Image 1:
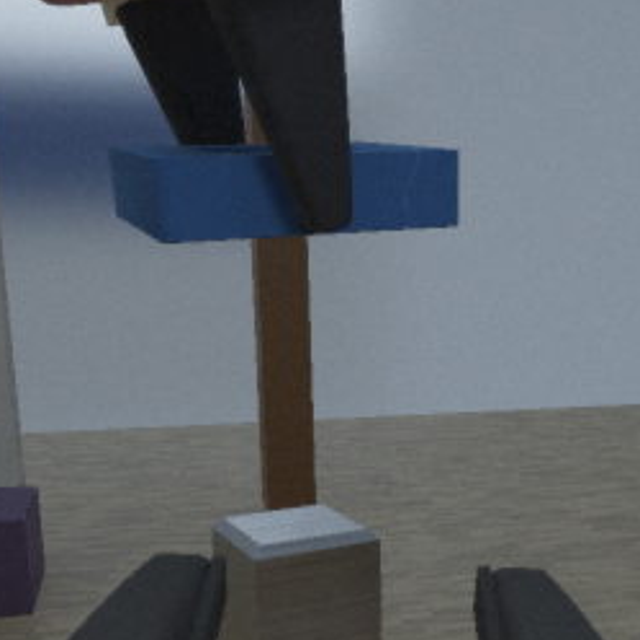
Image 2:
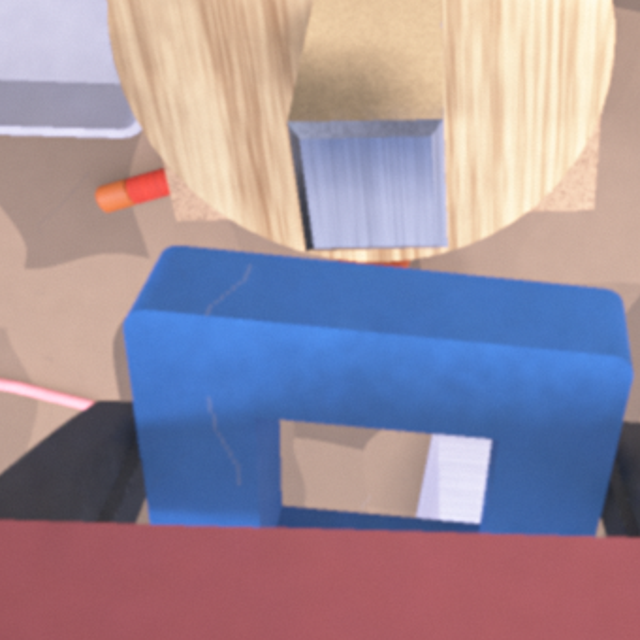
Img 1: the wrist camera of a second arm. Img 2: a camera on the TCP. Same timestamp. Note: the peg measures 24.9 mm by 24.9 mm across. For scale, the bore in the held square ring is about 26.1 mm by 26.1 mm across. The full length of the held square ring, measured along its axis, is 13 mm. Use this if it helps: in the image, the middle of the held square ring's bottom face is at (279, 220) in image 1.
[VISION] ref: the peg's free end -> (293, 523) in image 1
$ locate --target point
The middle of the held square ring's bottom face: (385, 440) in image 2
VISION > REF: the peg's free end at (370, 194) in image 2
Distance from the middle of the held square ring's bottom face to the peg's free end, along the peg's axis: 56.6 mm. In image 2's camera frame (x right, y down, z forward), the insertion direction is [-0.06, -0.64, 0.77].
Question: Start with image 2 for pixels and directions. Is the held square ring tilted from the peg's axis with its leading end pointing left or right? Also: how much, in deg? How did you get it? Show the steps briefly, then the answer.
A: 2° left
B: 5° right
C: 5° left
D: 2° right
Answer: Leading end at (385, 440)
10 mm back along its center line: (376, 498)
If it were straight, that would be at (382, 501)
The difference has a component of 7.1 px left
At about 8.6 px/mm, that's 7.1 / 8.6 = 0.8 mm
Its tail end leans asin(0.8 / 10) = 5° that way, so its leading end points right
Answer: B
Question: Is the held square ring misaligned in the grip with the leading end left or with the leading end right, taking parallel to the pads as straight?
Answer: right
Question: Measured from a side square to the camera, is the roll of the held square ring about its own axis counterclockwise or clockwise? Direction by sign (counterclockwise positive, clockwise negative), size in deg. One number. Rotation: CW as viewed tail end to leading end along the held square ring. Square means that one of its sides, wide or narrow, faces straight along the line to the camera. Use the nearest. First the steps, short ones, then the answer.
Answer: Across its leading end, its midline runs from (176, 420) to (590, 459)
Square to the camera, that would run from (175, 408) to (587, 471)
So it's rolled about 5° counterclockwise
Answer: 5
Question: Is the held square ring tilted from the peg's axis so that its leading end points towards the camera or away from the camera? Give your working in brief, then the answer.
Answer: Leading end at (385, 440)
10 mm back along its center line: (376, 498)
If it were straight, that would be at (382, 501)
The difference has a component of 2.9 px towards the camera
At about 5.75 px/mm, that's 2.9 / 5.75 = 0.5 mm
Its tail end leans asin(0.5 / 10) = 3° that way, so its leading end points away from the camera
Answer: away
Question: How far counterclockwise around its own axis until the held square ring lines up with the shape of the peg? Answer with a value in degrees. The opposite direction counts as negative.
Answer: 6
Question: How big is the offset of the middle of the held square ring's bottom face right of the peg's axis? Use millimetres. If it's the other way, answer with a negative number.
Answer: 4.2
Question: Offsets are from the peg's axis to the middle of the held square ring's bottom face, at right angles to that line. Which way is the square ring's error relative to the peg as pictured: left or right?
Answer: Right
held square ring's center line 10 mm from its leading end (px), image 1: (275, 164)
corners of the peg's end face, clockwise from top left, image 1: (223, 517), (322, 504), (366, 528), (261, 545)
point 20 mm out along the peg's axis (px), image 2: (365, 264)
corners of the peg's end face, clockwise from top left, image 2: (299, 139), (431, 136), (436, 244), (314, 248)
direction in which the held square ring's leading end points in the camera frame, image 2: [0.02, -0.59, 0.81]
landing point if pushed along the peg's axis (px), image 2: (395, 198)
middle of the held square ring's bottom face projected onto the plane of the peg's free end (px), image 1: (290, 517)
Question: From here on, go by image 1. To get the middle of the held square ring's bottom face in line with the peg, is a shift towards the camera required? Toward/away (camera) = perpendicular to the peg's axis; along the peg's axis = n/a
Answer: yes
